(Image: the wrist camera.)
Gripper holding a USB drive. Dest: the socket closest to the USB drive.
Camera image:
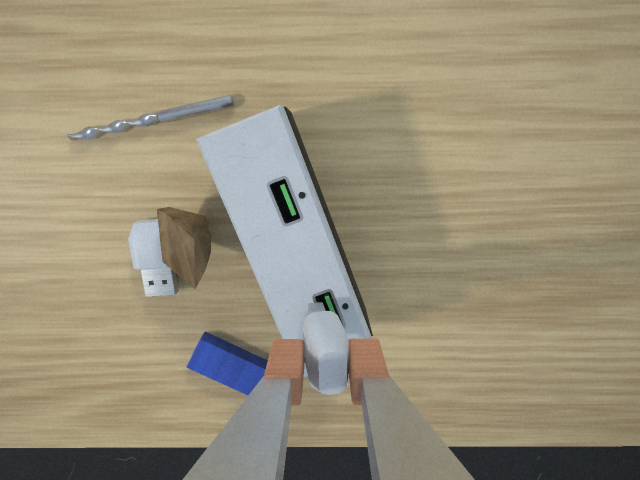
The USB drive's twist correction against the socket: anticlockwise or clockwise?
The twist correction is anticlockwise.
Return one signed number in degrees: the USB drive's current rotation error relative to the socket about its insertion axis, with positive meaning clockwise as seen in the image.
20
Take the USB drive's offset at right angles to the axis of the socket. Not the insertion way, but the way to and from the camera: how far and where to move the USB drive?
2.1 mm closer to the camera
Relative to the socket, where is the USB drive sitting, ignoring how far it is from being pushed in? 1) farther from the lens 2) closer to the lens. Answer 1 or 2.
1
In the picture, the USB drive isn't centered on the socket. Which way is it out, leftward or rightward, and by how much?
Leftward, 4.2 mm
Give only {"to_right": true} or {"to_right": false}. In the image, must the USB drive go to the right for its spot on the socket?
{"to_right": true}
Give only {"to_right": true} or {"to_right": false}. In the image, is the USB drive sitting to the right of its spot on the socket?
{"to_right": false}
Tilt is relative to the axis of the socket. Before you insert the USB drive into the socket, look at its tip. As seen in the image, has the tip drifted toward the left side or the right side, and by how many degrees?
The left side, 9 degrees
